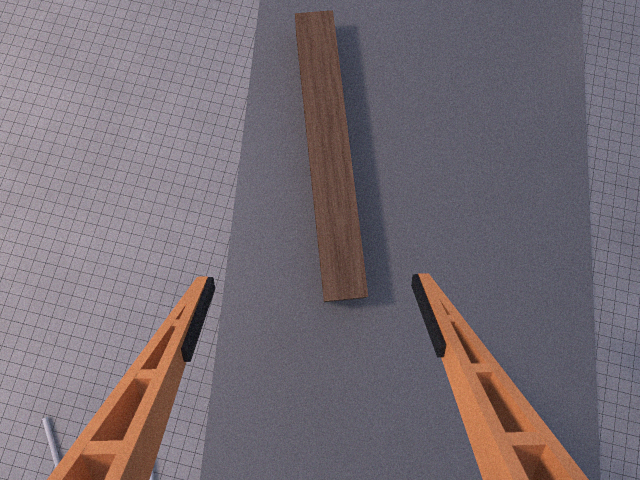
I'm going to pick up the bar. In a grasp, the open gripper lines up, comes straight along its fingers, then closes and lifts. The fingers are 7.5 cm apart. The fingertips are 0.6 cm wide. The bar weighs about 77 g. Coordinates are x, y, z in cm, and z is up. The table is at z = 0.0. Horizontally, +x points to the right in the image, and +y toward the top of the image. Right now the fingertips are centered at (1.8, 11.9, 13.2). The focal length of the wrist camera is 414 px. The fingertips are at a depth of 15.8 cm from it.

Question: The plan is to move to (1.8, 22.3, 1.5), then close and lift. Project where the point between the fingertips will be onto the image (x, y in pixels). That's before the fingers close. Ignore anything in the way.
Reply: (313, 147)

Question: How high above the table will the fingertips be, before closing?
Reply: 1.5 cm

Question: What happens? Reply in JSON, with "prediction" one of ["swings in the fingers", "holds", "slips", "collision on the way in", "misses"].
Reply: {"prediction": "holds"}

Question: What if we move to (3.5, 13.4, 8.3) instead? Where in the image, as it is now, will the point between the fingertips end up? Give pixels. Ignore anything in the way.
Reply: (348, 258)

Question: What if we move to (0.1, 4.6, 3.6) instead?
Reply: (284, 422)

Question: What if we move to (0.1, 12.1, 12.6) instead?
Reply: (269, 277)

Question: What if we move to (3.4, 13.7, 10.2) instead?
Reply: (348, 248)
